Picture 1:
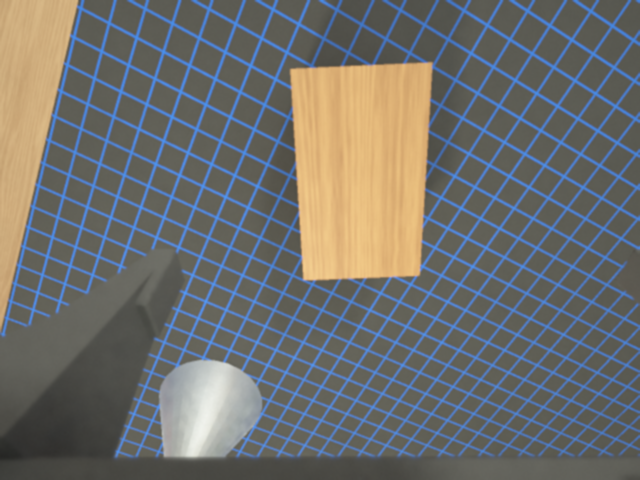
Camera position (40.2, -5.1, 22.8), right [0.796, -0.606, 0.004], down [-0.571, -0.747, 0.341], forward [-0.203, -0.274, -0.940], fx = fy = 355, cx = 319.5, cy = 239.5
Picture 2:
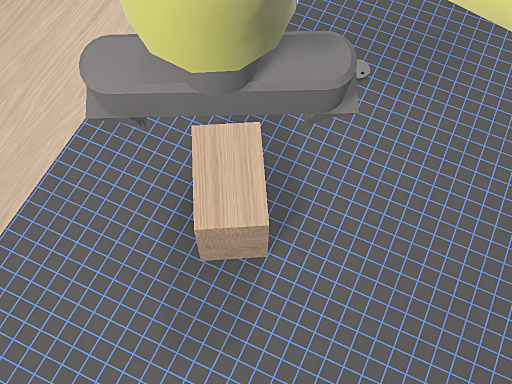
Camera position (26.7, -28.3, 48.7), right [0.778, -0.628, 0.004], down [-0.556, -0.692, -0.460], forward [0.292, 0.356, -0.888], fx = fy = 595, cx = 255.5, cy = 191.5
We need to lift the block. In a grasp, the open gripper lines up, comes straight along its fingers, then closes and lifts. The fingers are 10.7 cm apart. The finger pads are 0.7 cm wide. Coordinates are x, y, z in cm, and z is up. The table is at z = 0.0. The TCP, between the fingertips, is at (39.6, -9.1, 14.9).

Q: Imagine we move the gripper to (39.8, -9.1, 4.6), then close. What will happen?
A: It's held firmly, and lifts cleanly.
